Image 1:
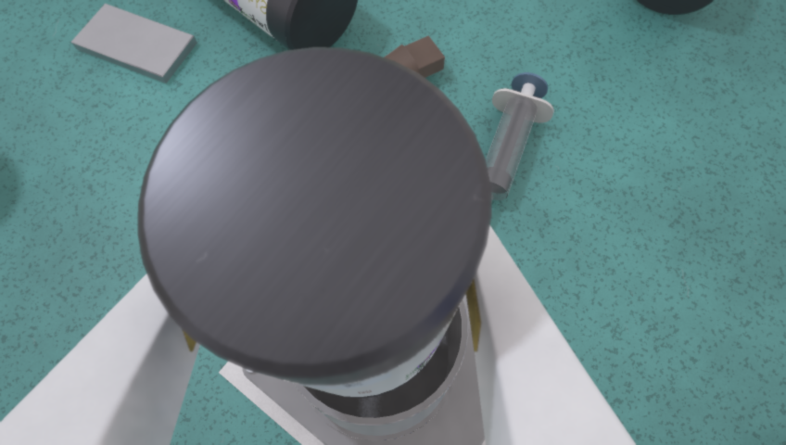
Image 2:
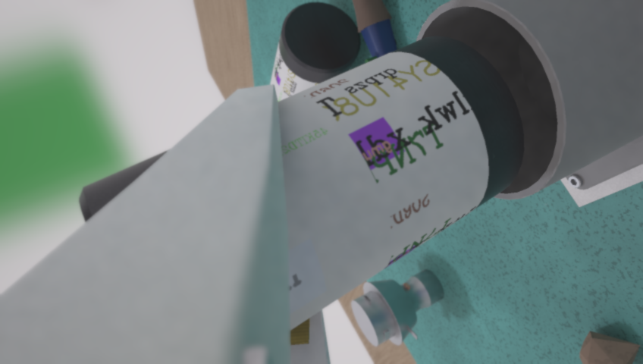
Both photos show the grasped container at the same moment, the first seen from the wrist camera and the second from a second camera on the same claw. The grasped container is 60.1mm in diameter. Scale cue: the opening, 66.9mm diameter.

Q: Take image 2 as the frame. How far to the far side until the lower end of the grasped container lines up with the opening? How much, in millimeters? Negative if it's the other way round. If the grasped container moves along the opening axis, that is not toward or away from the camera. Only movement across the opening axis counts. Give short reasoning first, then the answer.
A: Image 2: leading end at (454, 118), opening at (474, 105)
Image 1: leading end at (361, 312), opening at (372, 324)
Let g be the gap along the axis, d the offset away from image 2's camera, and s the offset downward in image 2
s ≈ 1.4 mm
In image 2 it looks 7.8 mm out along the axis: 0.79 g + 0.62 d = 7.8
In image 1 it looks 4.7 mm out along the axis: 0.25 g + 0.85 d - 0.46 s = 4.7
Solving: g = 6.4 mm, d = 4.4 mm
=> -4.4
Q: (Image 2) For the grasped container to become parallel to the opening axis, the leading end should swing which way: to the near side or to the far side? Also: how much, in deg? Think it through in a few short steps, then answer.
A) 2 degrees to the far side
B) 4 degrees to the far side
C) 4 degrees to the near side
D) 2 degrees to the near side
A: If it were straight, the grasped container would be seen about 55° from end-on
It's seen about 51° from end-on
Its tail end leans 55 - 51 = 4° to the near side, so its leading end points to the far side
=> C
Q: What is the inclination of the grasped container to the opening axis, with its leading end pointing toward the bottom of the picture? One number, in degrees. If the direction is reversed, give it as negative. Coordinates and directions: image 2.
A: -4
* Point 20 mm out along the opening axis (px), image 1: (370, 309)
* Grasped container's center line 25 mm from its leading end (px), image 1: (356, 299)
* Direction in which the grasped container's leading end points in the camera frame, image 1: [0.02, 0.33, 0.94]
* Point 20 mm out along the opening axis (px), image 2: (428, 125)
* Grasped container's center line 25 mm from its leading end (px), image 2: (400, 147)
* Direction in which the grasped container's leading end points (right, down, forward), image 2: [0.82, -0.44, 0.36]
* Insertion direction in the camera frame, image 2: [0.87, -0.39, 0.30]
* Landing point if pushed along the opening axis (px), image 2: (468, 112)
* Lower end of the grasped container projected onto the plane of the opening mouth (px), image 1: (362, 317)
